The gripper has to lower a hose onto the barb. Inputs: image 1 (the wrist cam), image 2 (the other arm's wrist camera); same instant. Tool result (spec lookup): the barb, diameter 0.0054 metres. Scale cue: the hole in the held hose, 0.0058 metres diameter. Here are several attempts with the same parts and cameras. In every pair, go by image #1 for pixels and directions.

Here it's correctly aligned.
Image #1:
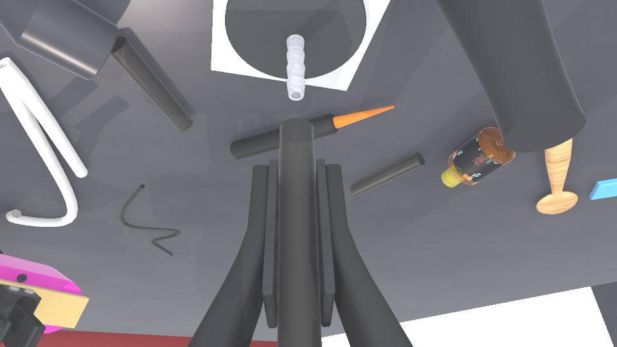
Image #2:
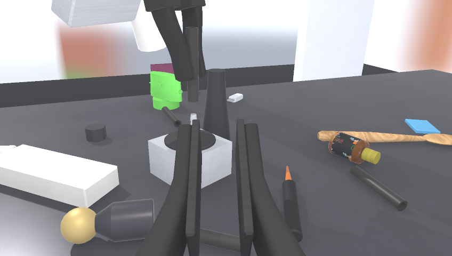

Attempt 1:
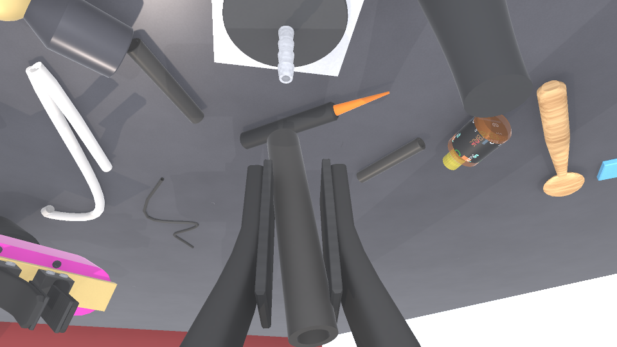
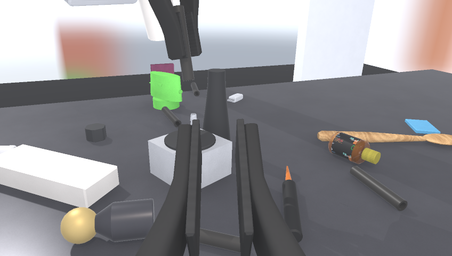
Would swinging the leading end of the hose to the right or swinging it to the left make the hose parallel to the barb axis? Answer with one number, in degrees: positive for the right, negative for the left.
6
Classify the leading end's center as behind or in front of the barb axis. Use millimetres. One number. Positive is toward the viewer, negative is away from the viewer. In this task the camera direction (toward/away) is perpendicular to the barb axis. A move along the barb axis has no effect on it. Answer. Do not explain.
3.5
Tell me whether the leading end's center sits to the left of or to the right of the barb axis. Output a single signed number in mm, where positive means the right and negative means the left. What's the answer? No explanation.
-0.8
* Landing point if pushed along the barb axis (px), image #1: (283, 70)

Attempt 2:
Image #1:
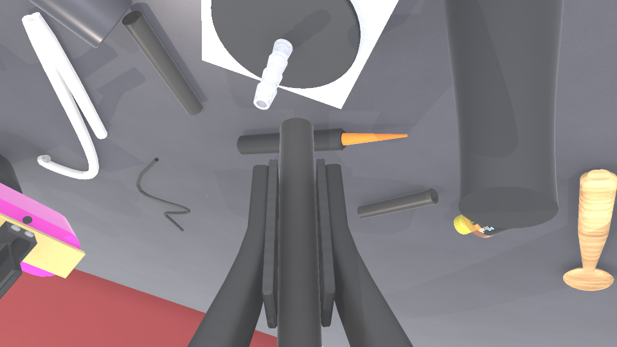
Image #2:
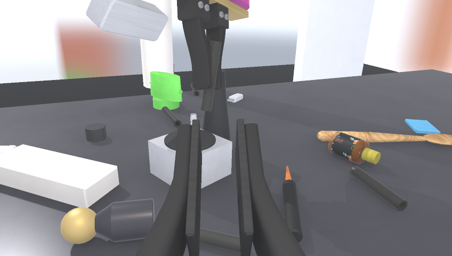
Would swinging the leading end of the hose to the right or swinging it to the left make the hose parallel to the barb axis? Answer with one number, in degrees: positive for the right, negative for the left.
14
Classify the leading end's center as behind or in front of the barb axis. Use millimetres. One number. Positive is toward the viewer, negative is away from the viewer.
-2.6
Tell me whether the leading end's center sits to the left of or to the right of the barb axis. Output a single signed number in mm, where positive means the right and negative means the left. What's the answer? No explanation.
10.5
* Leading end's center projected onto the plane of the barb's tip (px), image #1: (297, 123)
